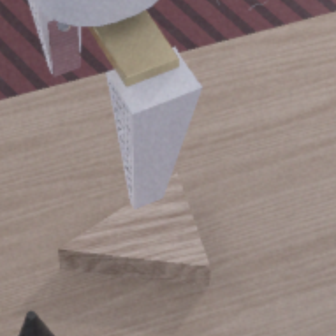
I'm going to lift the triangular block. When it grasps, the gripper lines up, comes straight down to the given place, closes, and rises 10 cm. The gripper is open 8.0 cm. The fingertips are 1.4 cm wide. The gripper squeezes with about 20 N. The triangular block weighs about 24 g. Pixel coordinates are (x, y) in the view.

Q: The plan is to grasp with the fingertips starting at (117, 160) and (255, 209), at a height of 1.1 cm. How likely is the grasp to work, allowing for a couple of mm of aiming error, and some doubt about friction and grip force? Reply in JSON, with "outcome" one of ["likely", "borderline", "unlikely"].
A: {"outcome": "borderline"}
